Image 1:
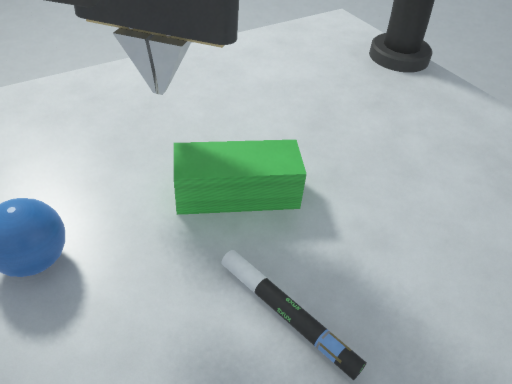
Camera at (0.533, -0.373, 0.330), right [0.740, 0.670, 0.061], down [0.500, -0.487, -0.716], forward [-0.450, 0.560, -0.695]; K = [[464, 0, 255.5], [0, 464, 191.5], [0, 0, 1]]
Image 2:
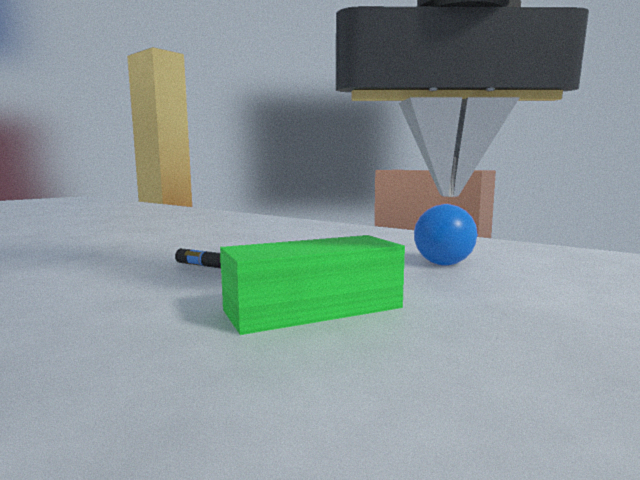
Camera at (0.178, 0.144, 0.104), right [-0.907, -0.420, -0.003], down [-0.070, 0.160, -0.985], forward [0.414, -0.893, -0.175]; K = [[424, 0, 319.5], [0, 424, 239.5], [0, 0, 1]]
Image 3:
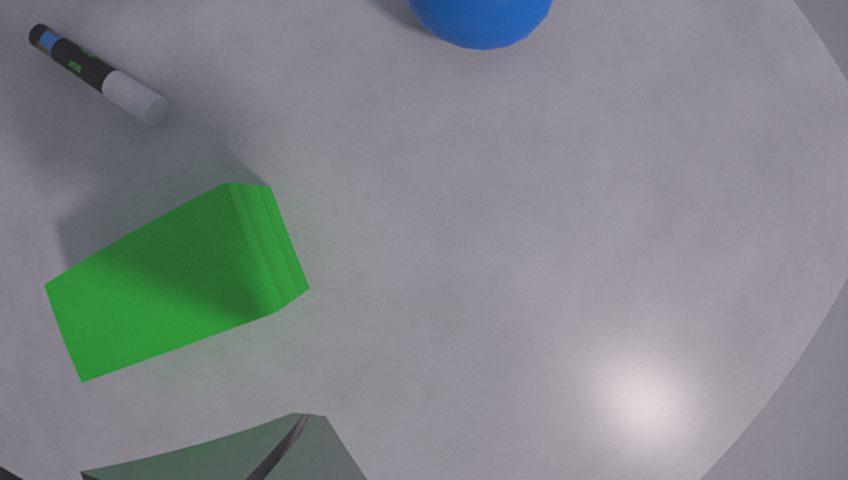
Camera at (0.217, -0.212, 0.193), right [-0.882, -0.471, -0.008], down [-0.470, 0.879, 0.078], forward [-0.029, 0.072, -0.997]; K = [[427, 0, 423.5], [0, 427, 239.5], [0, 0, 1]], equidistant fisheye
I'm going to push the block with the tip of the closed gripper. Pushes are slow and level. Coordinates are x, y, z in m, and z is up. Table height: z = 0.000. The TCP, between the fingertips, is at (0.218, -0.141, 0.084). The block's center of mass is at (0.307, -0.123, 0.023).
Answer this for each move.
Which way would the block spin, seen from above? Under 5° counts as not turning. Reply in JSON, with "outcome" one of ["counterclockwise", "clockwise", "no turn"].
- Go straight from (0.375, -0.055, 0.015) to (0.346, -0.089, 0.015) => {"outcome": "no turn"}
